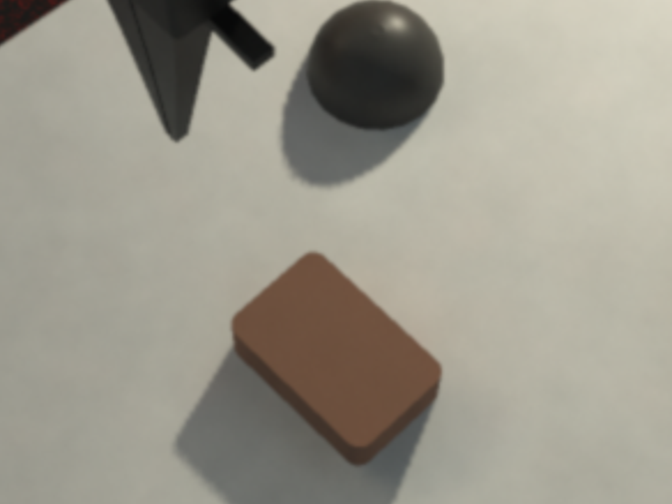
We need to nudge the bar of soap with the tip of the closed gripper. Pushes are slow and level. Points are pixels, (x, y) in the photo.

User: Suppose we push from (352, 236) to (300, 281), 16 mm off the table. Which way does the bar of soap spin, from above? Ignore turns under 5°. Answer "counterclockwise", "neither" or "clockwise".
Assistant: counterclockwise
